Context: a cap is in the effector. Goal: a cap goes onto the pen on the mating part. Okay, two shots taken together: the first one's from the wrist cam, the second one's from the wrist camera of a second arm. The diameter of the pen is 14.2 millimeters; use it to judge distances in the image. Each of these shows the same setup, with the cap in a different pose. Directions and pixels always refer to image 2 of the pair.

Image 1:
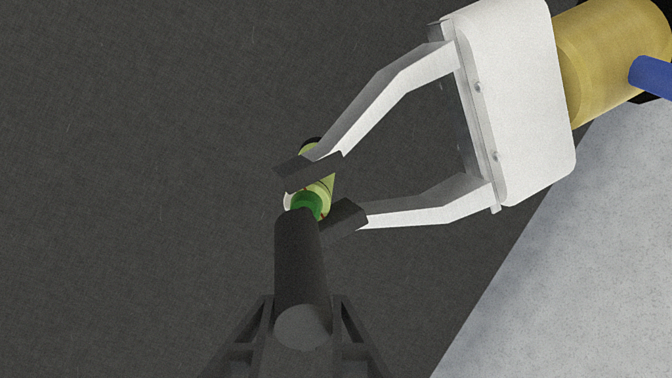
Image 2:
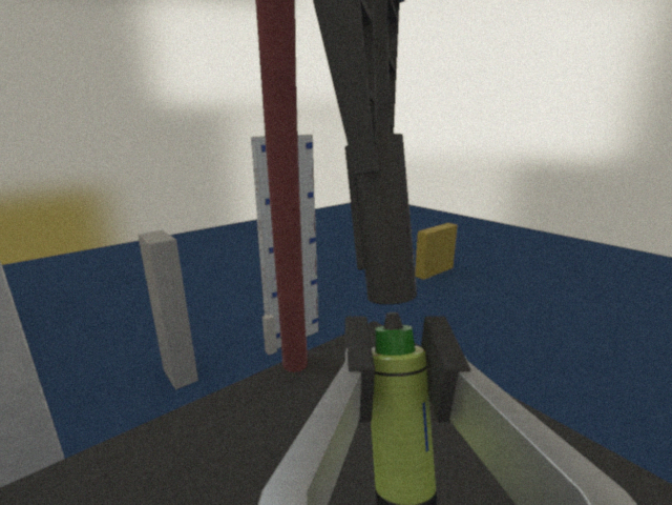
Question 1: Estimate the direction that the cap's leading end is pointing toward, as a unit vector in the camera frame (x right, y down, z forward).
[0.11, 0.98, 0.14]

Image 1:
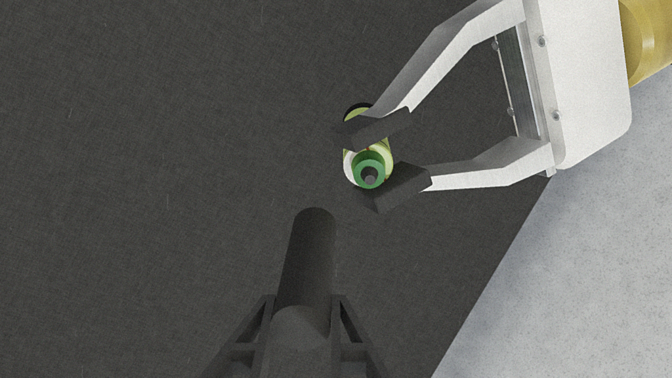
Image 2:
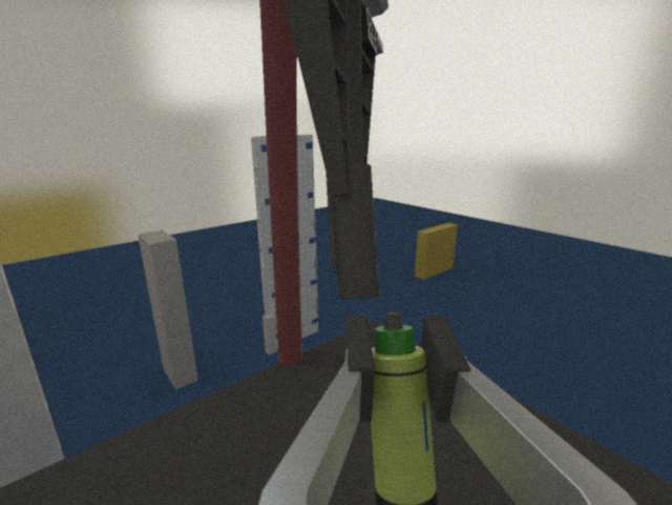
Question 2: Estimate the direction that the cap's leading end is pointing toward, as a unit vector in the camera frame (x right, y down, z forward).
[0.06, 1.00, -0.05]

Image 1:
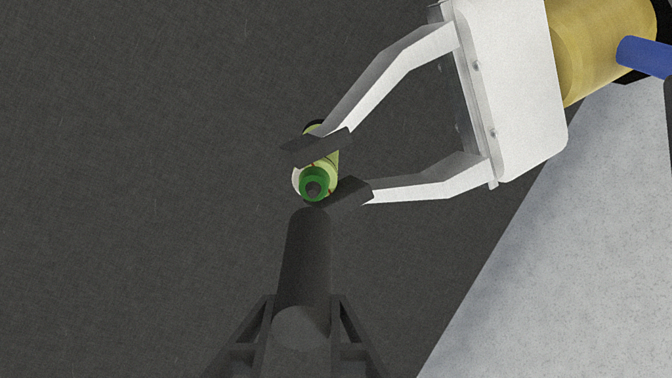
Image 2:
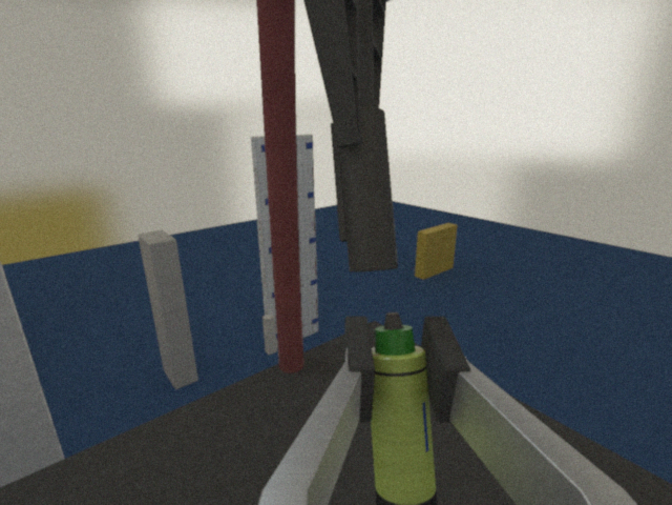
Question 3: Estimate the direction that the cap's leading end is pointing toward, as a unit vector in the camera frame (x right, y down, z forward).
[0.08, 1.00, -0.01]

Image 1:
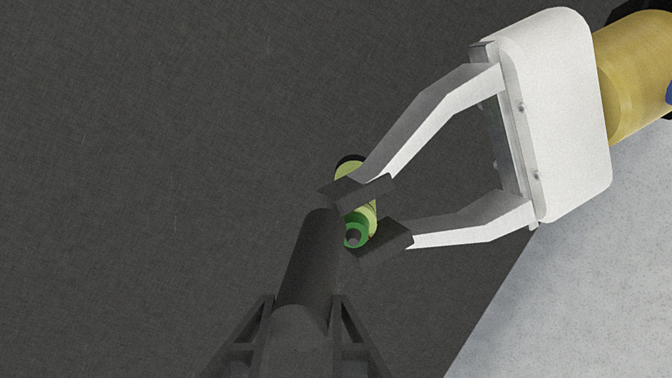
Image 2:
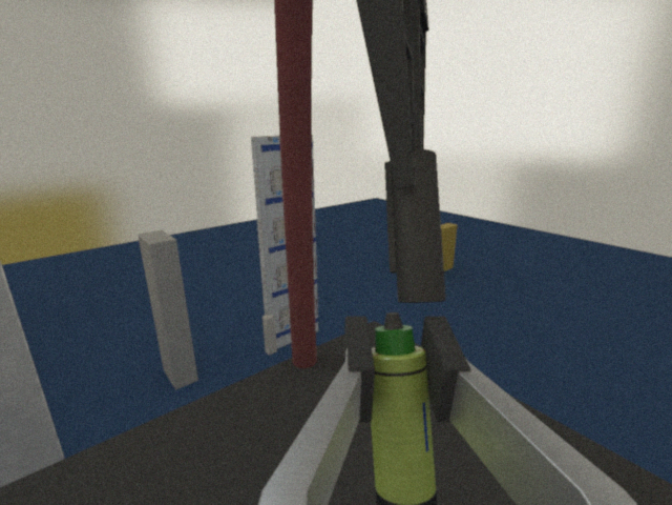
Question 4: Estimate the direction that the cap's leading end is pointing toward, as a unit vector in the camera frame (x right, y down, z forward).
[0.03, 0.99, -0.10]

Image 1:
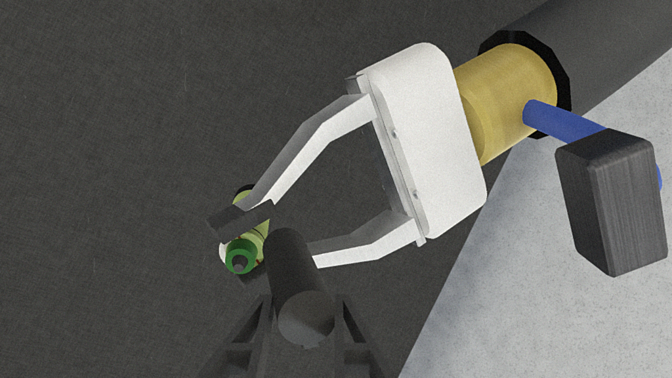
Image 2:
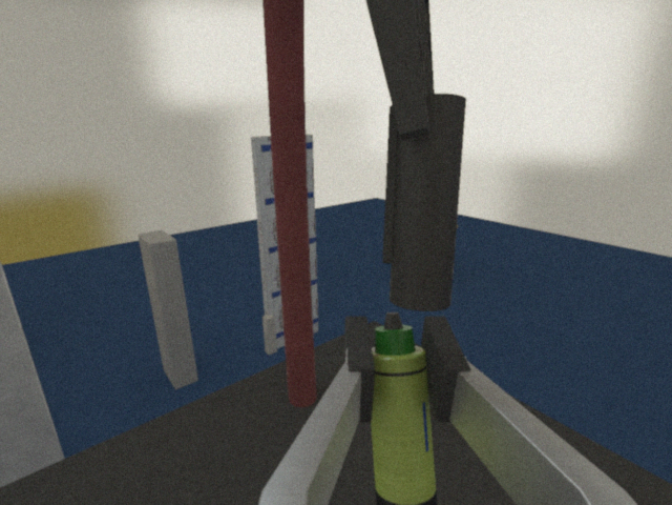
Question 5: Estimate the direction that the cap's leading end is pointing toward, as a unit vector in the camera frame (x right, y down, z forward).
[-0.02, 0.98, 0.17]
